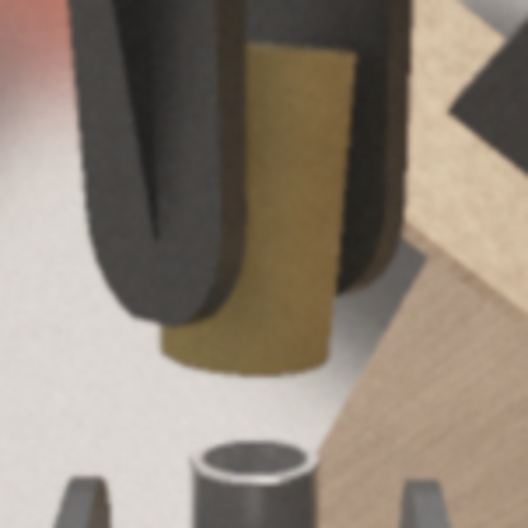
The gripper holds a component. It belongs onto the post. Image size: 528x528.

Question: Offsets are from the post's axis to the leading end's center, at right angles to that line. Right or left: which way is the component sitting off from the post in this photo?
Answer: left

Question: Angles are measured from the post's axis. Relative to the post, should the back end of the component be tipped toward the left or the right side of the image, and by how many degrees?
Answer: Toward the left side, 3 degrees

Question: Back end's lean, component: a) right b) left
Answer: a

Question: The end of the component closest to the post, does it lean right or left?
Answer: It leans left.
